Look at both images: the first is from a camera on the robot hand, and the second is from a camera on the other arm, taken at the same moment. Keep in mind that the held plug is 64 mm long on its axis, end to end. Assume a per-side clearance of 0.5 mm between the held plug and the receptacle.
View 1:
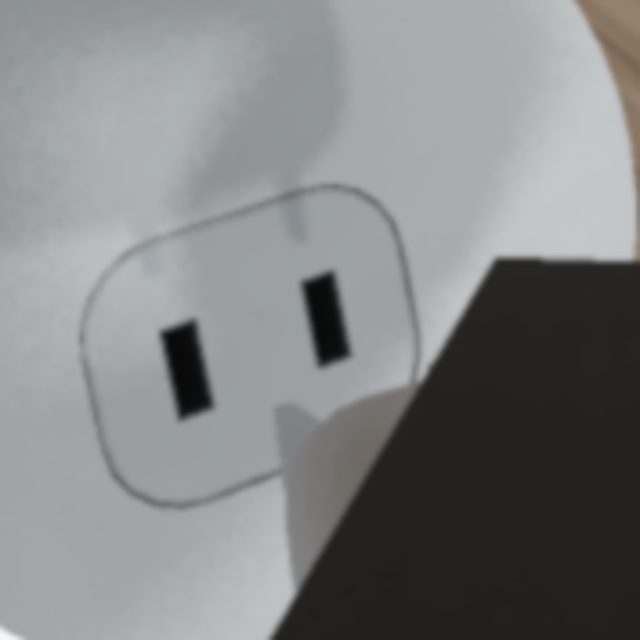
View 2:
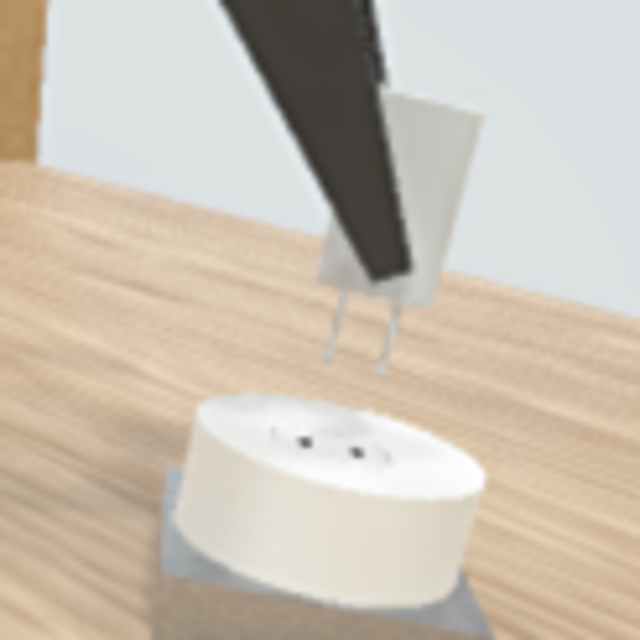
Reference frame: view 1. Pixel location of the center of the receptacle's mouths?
(257,344)
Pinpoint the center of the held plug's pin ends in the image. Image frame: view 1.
(362,421)
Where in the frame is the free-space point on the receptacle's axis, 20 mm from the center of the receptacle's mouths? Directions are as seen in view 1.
(352,411)
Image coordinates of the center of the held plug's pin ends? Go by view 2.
(353,367)
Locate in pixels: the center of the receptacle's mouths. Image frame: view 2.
(330,447)
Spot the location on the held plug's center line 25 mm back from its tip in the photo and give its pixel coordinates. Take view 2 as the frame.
(380,263)
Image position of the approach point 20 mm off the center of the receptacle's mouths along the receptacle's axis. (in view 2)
(350,367)
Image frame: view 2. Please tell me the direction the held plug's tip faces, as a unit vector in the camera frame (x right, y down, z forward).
[-0.22, 0.95, 0.24]
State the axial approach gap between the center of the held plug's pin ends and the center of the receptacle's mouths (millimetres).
20
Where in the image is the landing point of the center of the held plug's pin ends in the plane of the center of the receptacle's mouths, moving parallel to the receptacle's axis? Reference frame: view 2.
(333,448)
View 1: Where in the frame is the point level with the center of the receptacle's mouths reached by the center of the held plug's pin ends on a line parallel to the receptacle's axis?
(265,351)
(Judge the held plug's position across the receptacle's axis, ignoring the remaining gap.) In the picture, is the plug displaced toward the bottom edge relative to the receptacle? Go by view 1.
Yes
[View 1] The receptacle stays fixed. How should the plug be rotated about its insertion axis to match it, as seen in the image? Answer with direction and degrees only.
counterclockwise 5.6 degrees
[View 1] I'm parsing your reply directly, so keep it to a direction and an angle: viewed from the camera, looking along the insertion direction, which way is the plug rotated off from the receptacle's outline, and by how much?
clockwise 5.6°
